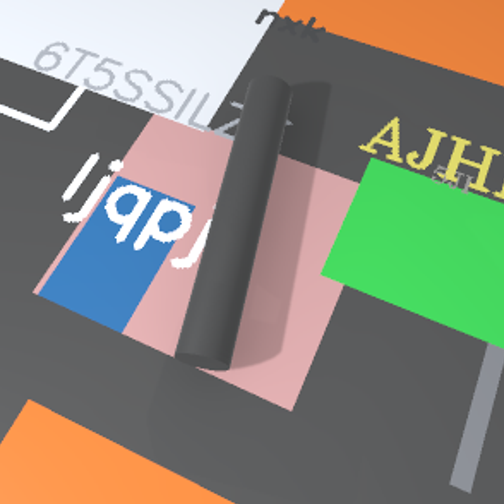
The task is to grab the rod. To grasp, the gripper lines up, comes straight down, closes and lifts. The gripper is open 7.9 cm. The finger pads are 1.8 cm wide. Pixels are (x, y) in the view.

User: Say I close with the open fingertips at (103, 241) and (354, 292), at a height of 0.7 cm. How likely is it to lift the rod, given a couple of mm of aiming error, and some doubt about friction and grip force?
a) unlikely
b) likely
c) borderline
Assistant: b
